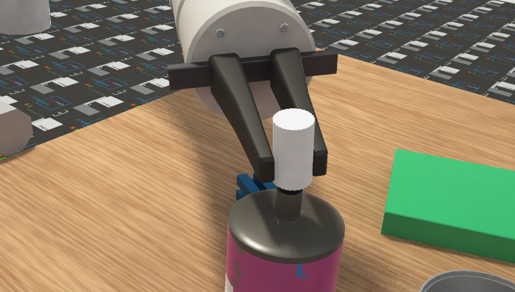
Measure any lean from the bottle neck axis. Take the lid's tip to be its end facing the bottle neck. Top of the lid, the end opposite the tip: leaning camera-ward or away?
Camera-ward
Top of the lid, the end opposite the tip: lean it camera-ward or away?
Away
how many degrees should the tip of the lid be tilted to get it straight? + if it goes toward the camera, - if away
+6°
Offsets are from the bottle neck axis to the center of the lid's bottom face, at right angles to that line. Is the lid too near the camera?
No
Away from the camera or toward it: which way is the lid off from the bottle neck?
away
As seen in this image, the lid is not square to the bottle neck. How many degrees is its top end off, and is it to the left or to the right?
4 degrees, to the left
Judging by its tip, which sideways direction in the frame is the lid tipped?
Right
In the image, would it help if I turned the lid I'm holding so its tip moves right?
No
